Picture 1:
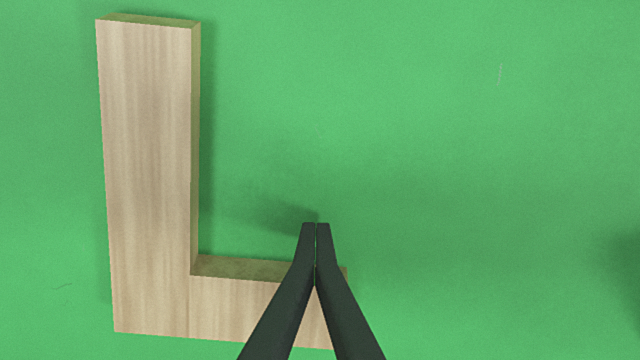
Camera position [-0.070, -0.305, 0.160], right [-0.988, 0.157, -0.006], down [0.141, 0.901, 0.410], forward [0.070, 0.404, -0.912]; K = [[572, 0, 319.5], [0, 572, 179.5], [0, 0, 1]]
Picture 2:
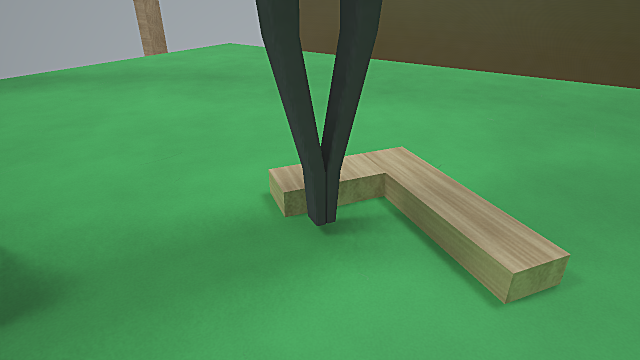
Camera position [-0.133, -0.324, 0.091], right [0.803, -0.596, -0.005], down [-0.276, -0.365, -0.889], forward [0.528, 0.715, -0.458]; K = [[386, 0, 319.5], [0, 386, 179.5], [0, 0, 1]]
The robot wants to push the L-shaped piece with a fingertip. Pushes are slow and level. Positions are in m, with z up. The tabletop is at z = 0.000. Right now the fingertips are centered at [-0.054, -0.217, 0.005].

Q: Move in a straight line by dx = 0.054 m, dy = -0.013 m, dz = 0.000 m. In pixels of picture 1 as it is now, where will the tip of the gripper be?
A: [138, 223]

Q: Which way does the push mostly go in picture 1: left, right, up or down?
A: left

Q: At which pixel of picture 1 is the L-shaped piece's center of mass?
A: [194, 229]

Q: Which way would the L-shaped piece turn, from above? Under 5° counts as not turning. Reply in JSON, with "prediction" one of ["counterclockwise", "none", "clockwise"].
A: {"prediction": "none"}
